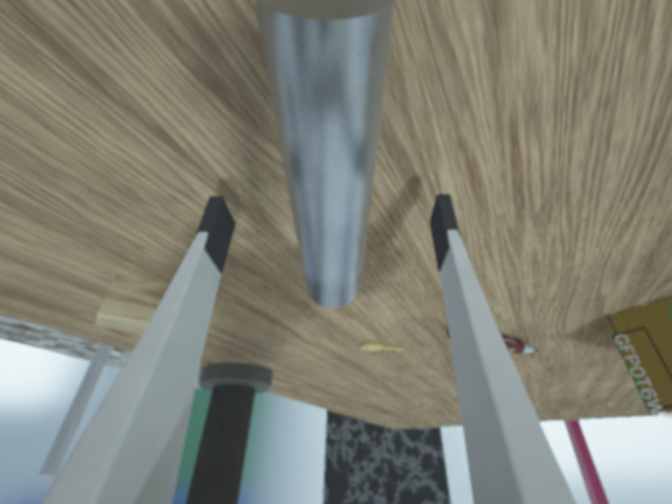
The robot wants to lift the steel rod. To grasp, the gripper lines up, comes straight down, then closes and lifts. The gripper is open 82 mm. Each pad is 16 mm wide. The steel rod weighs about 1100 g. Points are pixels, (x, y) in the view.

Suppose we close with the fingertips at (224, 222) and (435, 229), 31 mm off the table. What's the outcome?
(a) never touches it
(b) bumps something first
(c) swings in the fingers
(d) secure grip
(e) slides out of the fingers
e
